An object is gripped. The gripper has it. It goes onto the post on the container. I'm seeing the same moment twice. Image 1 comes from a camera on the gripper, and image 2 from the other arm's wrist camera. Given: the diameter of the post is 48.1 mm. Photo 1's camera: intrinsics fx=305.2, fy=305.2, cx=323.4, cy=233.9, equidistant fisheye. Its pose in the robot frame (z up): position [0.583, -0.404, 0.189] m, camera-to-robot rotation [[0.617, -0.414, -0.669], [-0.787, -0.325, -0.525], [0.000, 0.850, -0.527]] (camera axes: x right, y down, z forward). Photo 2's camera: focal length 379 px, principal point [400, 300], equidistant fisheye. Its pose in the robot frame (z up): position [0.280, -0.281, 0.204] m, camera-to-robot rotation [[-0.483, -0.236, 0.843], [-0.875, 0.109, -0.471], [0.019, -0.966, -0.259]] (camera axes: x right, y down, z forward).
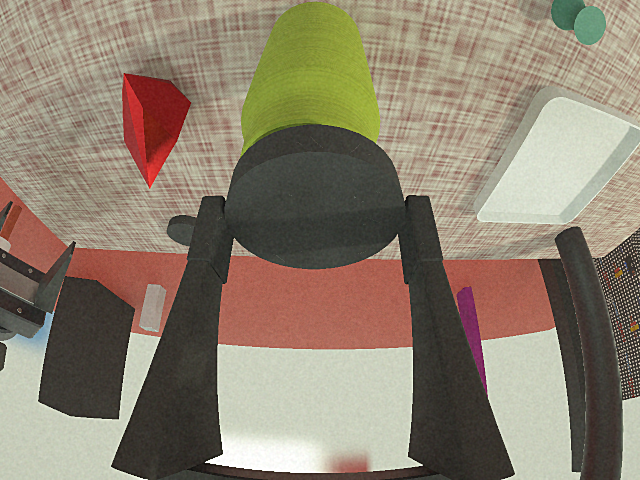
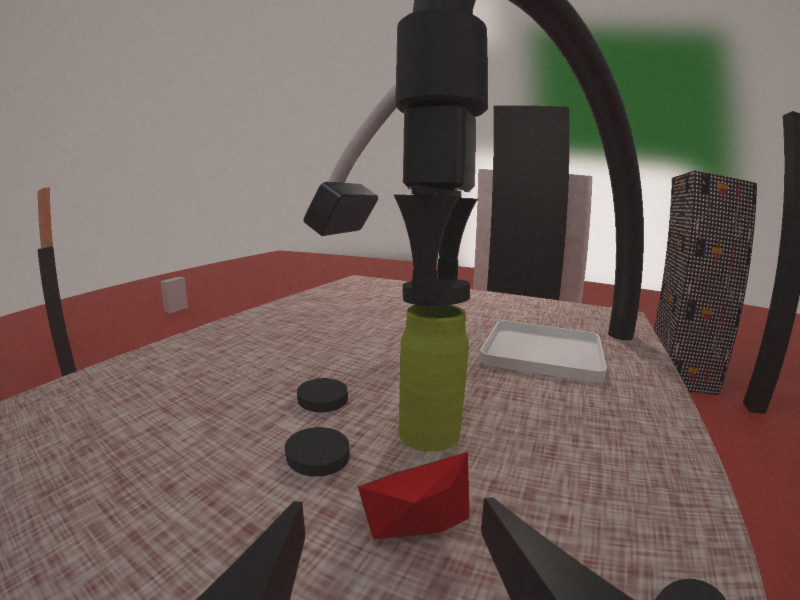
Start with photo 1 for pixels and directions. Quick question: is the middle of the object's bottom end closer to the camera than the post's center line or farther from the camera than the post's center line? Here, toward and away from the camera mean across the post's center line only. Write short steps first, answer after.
Photo 1: leading end at [314, 194], post at [307, 176]
Photo 2: leading end at [436, 298], post at [436, 310]
Let g be the gap along the axis, d the offset away from photo 1's camera, and s the offset to the right in photo 1
s ≈ 2.5 mm
In photo 1 it looks 5.8 mm out along the axis: 0.74 g + 0.68 d - 0.01 s = 5.8
In photo 2 it looks 9.6 mm out along the axis: 0.96 g - 0.1 d + 0.27 s = 9.6
Solving: g = 9.2 mm, d = -1.4 mm
=> closer
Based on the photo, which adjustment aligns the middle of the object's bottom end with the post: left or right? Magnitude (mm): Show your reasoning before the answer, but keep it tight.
Leading end at [314, 194], post at [307, 176]
Gap along the axis ≈ 9.1 mm
Pushed straight on, it lands at [315, 174]
Its miss has a component of 7.4 px right
Scale that way ≈ 2.93 px/mm
Offset = 7.4 / 2.93 = 2.5 mm
=> left, 2.5 mm
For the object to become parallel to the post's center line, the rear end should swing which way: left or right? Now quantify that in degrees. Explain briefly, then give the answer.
Leading end at [314, 194]
10 mm back along its center line: [315, 218]
If it were straight, that would be at [314, 220]
The difference has a component of 0.7 px right
At about 3.32 px/mm, that's 0.7 / 3.32 = 0.2 mm
Its rear end leans asin(0.2 / 10) = 1° that way, so its leading end points left
=> left, 1°
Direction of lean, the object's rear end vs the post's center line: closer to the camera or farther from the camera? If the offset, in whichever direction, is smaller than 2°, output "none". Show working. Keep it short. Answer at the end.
If it were straight, the object would be seen about 51° from end-on
It's seen about 46° from end-on
Its rear end leans 51 - 46 = 5° closer to the camera, so its leading end points farther from the camera
=> closer
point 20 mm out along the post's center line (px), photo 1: [305, 224]
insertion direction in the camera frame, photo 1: [0.00, -0.85, 0.53]
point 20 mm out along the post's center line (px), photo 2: [437, 286]
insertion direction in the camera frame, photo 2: [-0.02, 0.97, 0.26]
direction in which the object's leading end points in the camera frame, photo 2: [0.05, 0.98, 0.21]
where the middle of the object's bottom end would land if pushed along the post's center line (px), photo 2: [436, 309]
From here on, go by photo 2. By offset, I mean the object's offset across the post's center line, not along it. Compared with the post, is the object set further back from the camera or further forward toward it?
Further back
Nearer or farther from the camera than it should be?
farther
